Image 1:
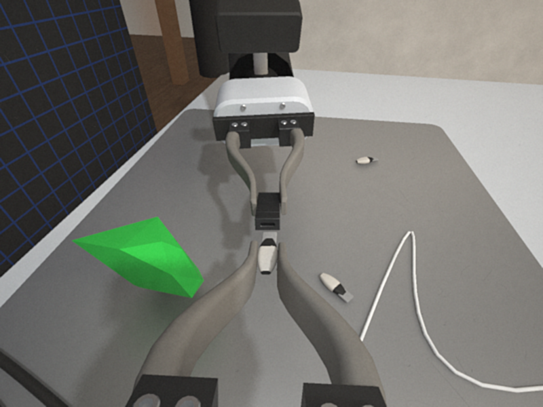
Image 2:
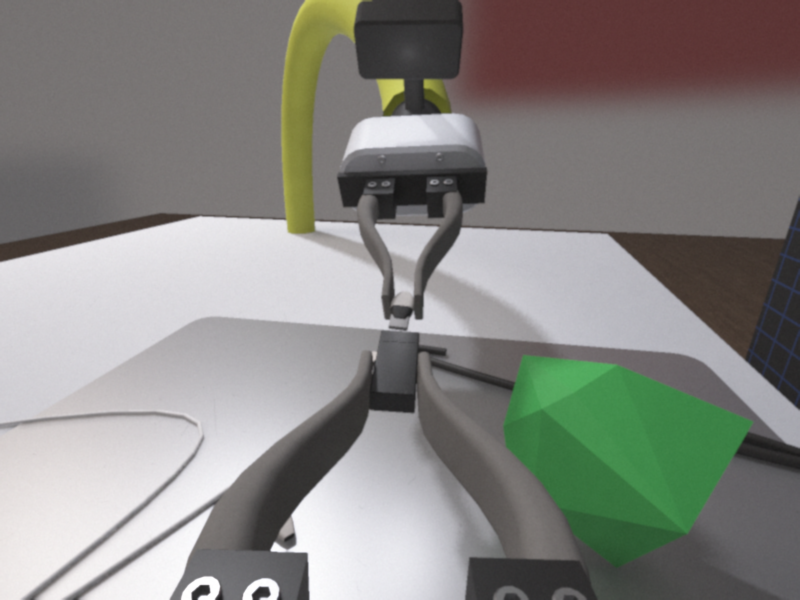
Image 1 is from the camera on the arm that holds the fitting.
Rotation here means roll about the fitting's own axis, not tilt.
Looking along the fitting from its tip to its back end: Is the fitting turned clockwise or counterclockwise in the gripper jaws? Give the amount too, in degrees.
Clockwise, 7°
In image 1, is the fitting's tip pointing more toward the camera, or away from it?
Away
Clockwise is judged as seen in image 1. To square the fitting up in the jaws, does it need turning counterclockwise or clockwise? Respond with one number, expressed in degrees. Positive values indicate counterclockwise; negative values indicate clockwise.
-7
